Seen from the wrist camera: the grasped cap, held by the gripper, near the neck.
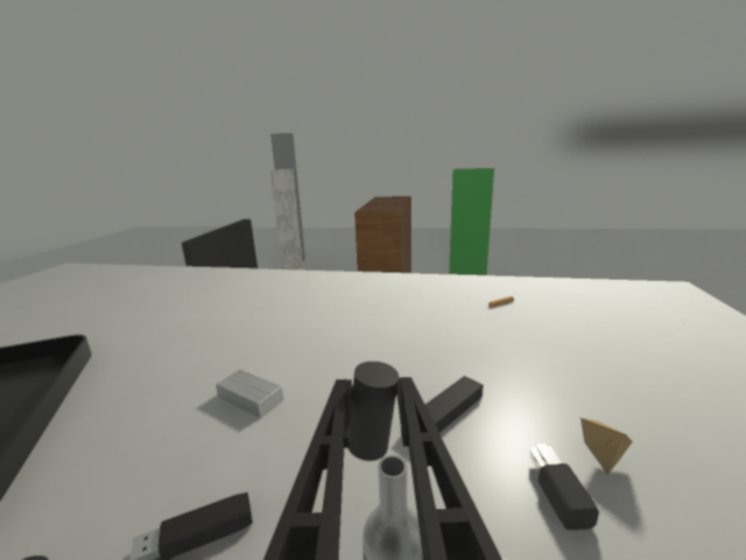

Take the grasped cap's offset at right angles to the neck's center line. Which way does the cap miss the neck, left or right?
left
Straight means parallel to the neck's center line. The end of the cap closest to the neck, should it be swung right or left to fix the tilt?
It should be swung right.
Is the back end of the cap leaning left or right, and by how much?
Right, 8.1°
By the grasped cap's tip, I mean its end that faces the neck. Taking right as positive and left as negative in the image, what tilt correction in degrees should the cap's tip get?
8.1°
